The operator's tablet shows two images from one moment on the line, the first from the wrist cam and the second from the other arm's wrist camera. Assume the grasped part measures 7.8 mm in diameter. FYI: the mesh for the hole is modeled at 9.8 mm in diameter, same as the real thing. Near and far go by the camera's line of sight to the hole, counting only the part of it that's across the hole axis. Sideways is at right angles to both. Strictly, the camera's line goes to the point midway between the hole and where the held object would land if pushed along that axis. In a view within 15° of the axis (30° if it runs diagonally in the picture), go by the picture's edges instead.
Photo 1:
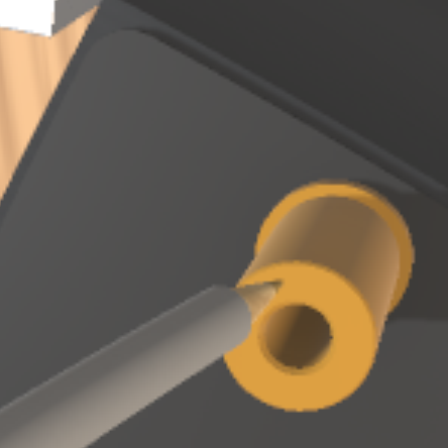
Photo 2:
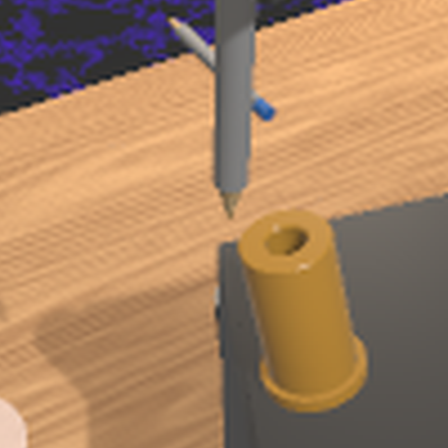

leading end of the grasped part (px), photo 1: (280, 282)
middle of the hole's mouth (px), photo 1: (297, 338)
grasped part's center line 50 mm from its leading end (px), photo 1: (43, 428)
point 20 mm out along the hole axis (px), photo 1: (274, 389)
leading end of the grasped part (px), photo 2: (229, 218)
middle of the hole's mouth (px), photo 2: (285, 239)
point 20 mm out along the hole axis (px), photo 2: (269, 172)
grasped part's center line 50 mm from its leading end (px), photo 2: (234, 70)
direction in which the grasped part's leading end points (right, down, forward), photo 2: [-0.03, 0.66, 0.75]
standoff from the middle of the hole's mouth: 15 mm
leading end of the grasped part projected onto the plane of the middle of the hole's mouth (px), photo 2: (241, 266)
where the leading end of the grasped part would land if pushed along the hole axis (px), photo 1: (297, 252)
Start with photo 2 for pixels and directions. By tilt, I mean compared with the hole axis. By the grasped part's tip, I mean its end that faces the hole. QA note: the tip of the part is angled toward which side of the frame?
Left
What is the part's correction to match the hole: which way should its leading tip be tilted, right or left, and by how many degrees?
Right, 10 degrees
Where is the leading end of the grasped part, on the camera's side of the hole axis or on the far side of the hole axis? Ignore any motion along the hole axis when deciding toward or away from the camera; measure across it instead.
camera's side
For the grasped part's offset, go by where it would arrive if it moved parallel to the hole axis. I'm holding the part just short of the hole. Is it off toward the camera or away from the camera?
It's off toward the camera.
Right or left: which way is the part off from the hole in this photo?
It's off to the left.
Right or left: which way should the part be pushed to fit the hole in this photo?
It should be pushed to the right.
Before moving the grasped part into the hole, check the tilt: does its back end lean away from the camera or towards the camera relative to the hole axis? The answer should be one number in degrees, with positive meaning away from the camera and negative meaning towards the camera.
-16
